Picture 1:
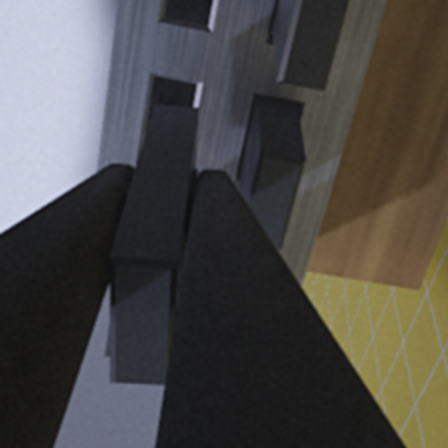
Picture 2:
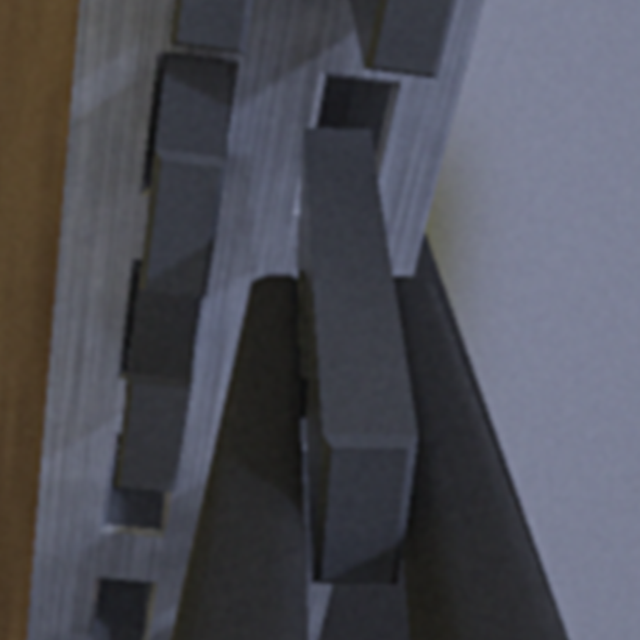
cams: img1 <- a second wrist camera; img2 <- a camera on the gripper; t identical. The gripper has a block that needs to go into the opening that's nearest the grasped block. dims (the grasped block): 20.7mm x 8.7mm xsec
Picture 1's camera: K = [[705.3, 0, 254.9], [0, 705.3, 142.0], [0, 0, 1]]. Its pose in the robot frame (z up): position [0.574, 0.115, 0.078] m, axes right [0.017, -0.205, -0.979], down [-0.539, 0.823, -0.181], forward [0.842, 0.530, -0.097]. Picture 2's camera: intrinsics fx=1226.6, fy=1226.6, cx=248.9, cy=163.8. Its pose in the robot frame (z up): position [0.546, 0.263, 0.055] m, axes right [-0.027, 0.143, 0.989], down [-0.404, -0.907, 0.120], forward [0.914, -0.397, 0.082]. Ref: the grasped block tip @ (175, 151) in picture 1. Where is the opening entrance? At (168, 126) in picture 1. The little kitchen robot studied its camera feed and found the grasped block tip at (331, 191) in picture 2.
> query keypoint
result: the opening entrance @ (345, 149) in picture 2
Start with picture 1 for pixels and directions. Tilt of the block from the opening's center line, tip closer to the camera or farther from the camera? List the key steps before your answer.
If it were straight, the block would be seen about 28° from end-on
It's seen about 25° from end-on
Its tail end leans 28 - 25 = 3° closer to the camera, so its tip points farther from the camera
So: farther
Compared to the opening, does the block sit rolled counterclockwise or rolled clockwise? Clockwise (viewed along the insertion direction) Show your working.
Across its tip, its midline runs from (158, 150) to (192, 152)
Matched to the opening, that would run from (158, 148) to (192, 154)
So it's rolled about 7° counterclockwise
So: counterclockwise
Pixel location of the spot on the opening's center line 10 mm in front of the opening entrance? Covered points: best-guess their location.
(162, 146)
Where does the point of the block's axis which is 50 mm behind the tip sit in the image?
(146, 301)
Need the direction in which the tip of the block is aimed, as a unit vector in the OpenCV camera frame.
[-0.02, -0.40, 0.91]
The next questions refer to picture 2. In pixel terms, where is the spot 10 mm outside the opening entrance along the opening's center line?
(351, 186)
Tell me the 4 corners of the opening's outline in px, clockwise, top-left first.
(326, 78), (393, 86), (363, 216), (300, 209)
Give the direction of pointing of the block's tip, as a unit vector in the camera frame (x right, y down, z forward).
[0.00, -0.54, 0.84]
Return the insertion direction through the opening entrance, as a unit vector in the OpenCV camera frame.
[-0.01, -0.50, 0.86]
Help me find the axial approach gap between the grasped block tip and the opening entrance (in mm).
11.6 mm
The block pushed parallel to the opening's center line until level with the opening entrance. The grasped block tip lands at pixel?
(326, 148)
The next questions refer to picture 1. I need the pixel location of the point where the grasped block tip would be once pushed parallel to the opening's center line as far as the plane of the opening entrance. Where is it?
(180, 127)
